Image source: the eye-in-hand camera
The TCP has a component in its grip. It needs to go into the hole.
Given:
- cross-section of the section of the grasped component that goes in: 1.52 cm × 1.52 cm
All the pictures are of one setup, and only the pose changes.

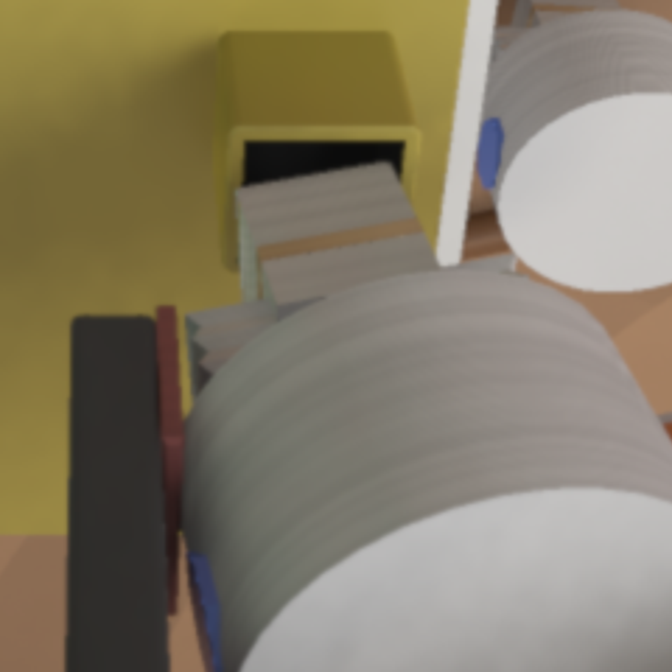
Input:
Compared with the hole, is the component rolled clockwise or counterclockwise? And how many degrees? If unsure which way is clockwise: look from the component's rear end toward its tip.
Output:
5° counterclockwise
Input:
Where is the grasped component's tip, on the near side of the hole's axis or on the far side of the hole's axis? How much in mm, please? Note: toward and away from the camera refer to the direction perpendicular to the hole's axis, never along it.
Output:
1.8 mm to the far side
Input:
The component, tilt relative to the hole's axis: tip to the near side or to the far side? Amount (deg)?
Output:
2° to the near side
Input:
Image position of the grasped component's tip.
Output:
(312, 232)

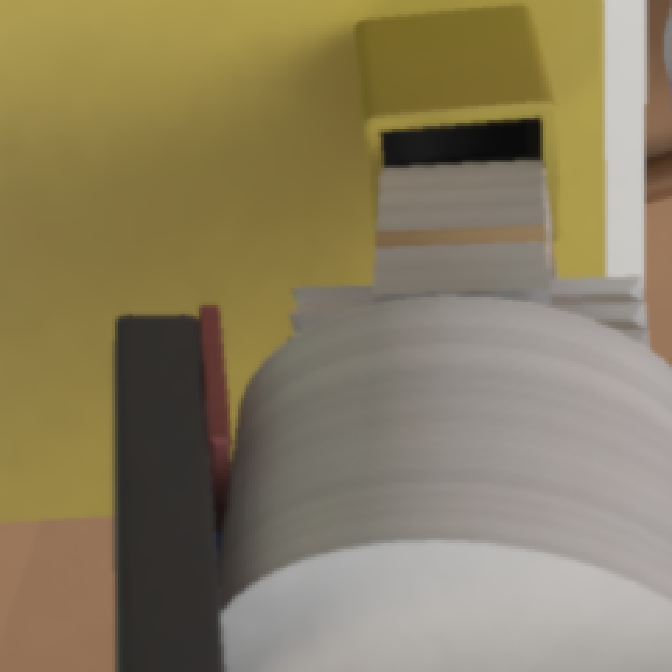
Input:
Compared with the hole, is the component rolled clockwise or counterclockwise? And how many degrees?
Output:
4° counterclockwise
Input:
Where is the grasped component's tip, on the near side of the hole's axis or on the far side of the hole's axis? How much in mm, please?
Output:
0.0 mm
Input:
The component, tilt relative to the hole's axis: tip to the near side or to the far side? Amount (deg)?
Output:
2° to the near side
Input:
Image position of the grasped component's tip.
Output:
(469, 218)

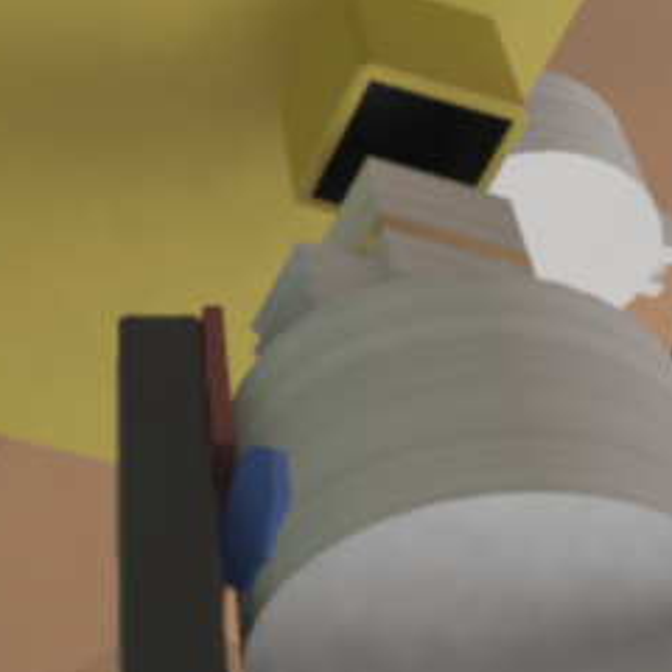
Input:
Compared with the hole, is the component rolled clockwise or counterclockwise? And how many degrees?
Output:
1° clockwise
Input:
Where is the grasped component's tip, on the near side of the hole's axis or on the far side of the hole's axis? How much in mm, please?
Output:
3.1 mm to the far side
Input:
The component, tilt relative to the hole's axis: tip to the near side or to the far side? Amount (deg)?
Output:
0°
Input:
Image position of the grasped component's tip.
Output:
(405, 231)

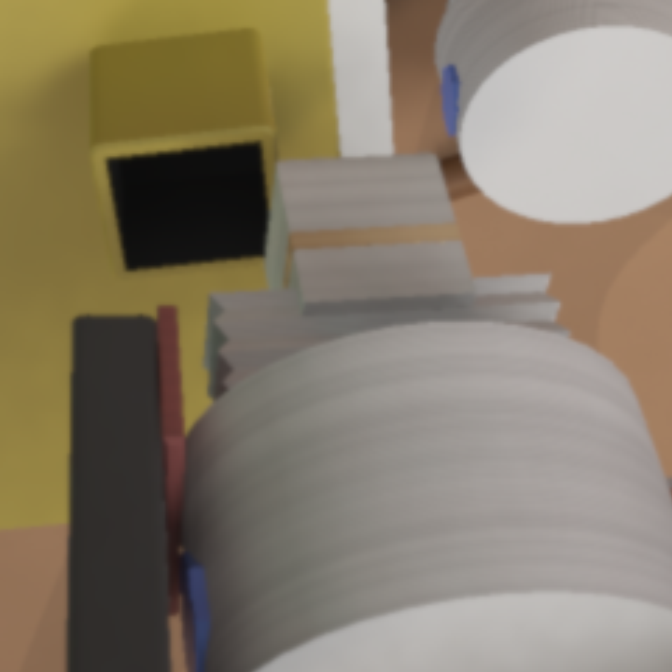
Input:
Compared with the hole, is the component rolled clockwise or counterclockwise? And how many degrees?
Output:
8° clockwise
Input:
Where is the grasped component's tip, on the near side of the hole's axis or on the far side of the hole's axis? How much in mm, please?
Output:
3.1 mm to the near side
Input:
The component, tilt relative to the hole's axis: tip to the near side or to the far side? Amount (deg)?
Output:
9° to the near side
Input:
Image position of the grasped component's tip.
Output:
(346, 206)

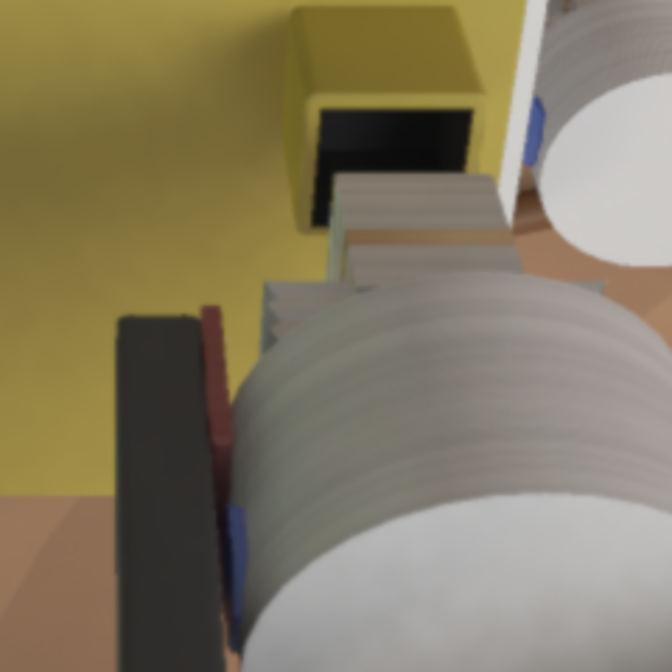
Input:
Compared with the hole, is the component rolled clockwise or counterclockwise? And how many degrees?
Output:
0°
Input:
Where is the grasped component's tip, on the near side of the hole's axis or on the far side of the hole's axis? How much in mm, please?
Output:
0.0 mm
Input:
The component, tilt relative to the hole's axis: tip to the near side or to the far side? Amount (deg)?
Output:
0°
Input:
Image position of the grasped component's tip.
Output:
(405, 231)

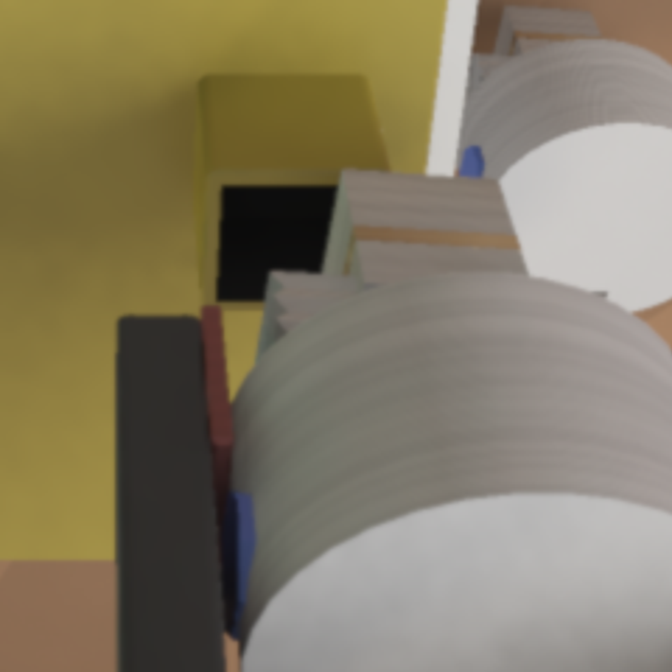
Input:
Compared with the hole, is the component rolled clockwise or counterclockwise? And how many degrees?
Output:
4° clockwise
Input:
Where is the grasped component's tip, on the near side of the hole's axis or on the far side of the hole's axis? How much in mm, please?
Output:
2.2 mm to the near side
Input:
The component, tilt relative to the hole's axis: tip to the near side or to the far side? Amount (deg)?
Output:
0°
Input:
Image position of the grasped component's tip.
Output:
(406, 231)

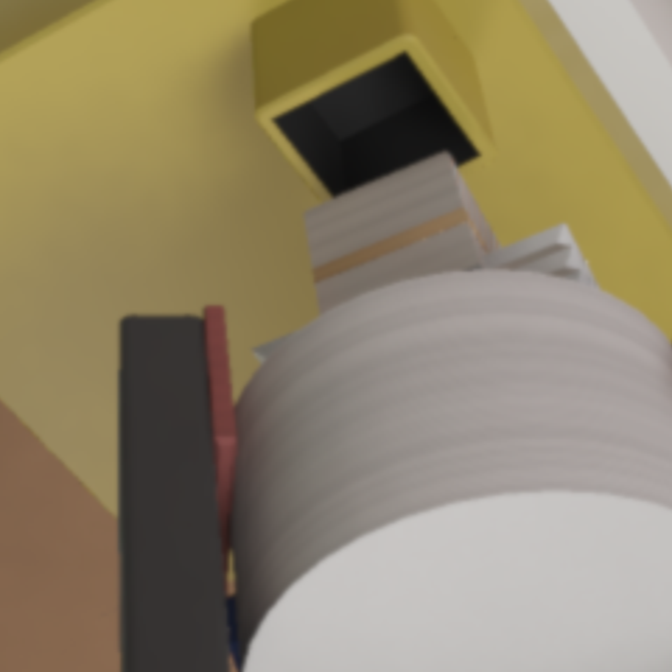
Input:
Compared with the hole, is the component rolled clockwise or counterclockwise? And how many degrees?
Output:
6° clockwise
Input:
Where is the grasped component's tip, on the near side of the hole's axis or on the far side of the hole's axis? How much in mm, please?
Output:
4.9 mm to the far side
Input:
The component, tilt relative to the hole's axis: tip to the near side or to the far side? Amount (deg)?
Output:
0°
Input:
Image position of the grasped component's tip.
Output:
(405, 231)

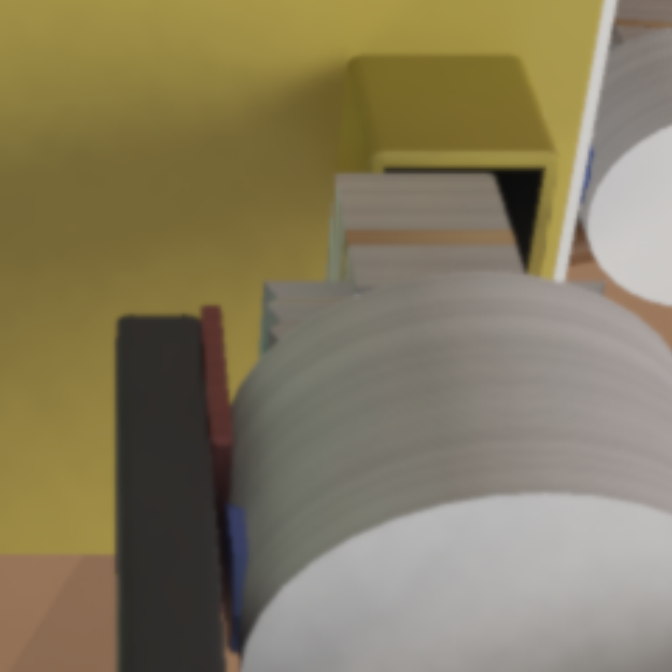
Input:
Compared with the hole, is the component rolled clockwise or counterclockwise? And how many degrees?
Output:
0°
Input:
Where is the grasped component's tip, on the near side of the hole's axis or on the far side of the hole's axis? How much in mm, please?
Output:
1.6 mm to the near side
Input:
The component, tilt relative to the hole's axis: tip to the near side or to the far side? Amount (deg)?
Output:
0°
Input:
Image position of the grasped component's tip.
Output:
(405, 231)
